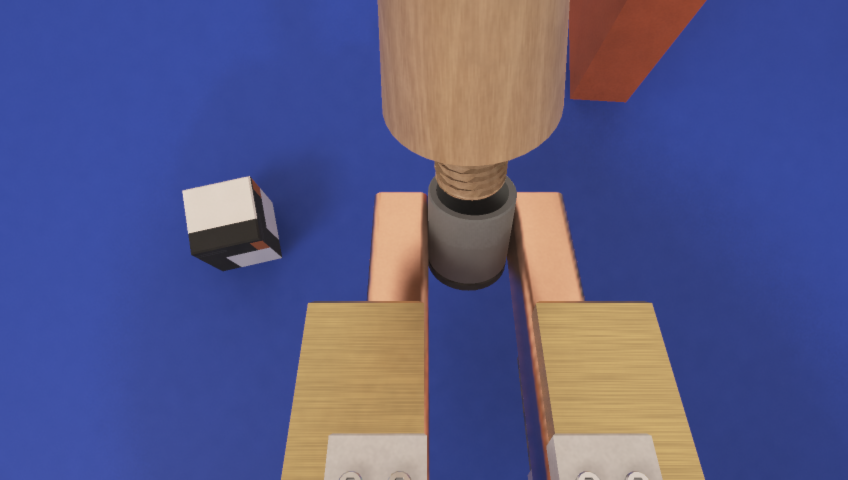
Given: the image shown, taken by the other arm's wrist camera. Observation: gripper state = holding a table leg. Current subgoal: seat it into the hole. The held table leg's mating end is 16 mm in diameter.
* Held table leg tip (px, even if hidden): (471, 174)
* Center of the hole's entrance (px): (472, 190)
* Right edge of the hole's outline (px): (509, 192)
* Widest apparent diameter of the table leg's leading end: 66 px
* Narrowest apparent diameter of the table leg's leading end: 49 px
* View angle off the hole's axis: 49°
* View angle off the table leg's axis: 42°
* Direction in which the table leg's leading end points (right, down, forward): [0.07, 0.57, 0.82]
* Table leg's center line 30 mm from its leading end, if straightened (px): (481, 44)
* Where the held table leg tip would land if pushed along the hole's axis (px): (468, 200)

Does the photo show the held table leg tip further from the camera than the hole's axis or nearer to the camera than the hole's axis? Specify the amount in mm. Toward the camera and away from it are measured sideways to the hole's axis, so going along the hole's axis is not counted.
Nearer, 4 mm

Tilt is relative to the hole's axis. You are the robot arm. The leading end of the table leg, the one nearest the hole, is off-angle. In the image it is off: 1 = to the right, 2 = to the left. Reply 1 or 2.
1

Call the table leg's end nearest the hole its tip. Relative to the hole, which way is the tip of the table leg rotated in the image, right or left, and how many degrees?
Right, 3 degrees

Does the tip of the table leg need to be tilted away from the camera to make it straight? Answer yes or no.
no

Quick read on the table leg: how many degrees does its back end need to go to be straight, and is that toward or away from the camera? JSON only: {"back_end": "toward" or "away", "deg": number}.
{"back_end": "away", "deg": 9}
